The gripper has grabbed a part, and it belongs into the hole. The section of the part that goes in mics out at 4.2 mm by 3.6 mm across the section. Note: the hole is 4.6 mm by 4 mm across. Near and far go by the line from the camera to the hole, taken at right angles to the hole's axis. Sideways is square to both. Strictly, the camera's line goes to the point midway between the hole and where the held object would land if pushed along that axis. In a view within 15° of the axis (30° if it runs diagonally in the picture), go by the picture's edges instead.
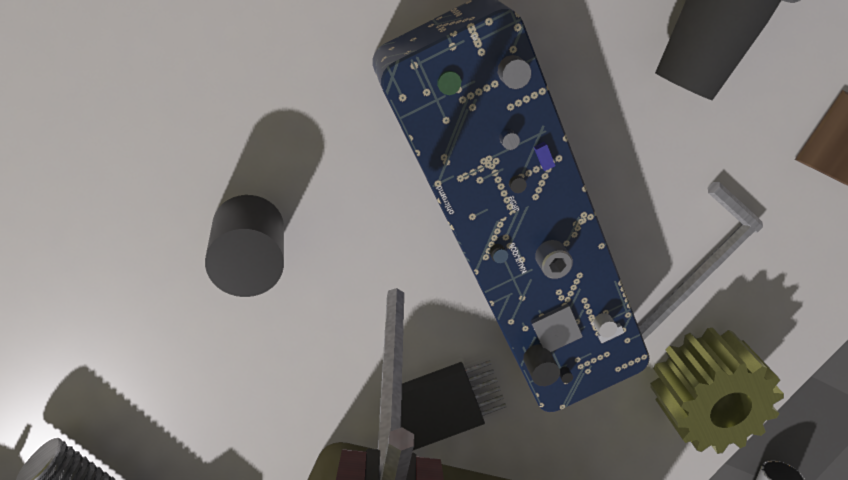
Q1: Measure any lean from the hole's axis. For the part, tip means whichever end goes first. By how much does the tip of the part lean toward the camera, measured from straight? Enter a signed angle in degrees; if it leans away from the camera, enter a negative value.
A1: 6°

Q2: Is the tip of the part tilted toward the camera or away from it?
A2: toward

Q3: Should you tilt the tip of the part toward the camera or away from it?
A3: away

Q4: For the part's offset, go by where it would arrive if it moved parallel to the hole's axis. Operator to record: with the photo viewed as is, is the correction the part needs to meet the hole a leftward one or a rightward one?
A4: Rightward

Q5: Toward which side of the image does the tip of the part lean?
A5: Right

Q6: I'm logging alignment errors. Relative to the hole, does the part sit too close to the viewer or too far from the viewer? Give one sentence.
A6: It sits too close to the viewer.

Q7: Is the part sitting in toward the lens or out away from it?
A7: in
